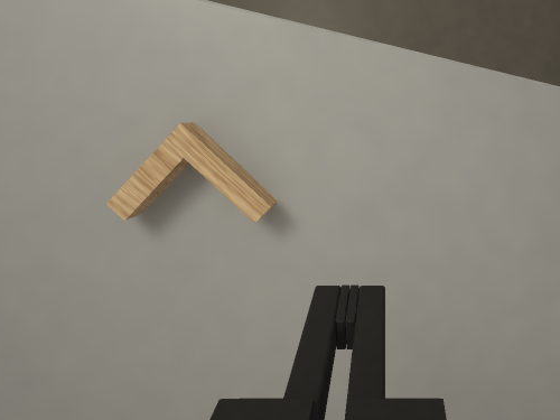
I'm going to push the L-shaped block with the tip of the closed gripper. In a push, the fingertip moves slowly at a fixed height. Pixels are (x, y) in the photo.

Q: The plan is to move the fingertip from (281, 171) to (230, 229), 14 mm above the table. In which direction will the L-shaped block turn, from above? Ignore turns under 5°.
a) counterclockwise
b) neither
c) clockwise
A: c
